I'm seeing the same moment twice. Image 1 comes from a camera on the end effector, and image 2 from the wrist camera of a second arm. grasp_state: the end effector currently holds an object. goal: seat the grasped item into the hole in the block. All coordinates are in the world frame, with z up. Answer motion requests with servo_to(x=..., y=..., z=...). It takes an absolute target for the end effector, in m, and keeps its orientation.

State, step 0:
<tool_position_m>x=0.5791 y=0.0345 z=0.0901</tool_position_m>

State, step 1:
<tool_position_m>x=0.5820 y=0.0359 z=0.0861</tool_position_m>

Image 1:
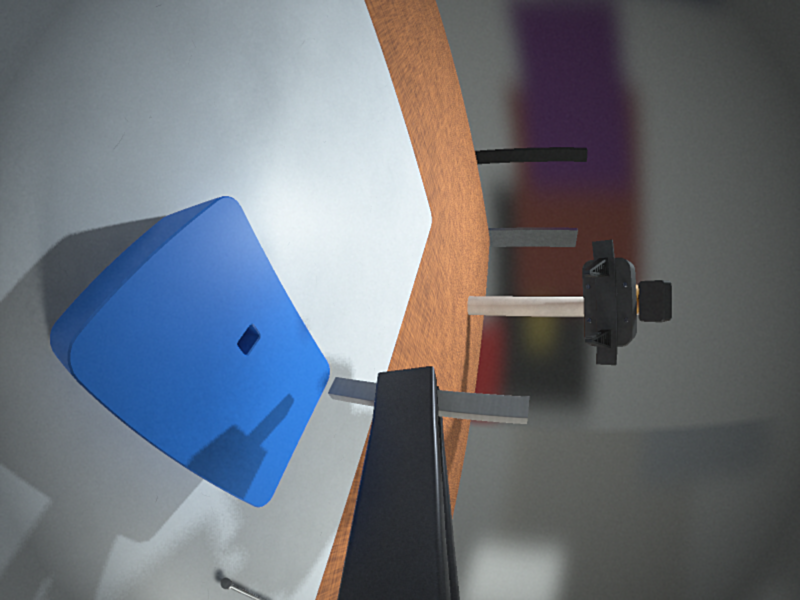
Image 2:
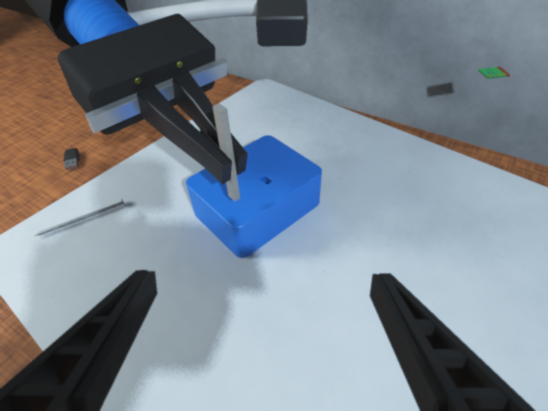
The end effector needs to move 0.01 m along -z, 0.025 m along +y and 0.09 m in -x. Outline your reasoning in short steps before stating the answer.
Now at x=0.5820 y=0.0359 z=0.0861
Move by x=-0.0900 y=0.0250 z=-0.0100
x: 0.5820 - 0.0900 = 0.4920
y: 0.0359 + 0.0250 = 0.0609
z: 0.0861 - 0.0100 = 0.0761
Answer: servo_to(x=0.4920, y=0.0609, z=0.0761)

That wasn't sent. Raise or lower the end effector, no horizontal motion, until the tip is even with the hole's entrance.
servo_to(x=0.5820, y=0.0359, z=0.0721)

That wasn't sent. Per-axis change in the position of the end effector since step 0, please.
x=0.0029 y=0.0014 z=-0.0040
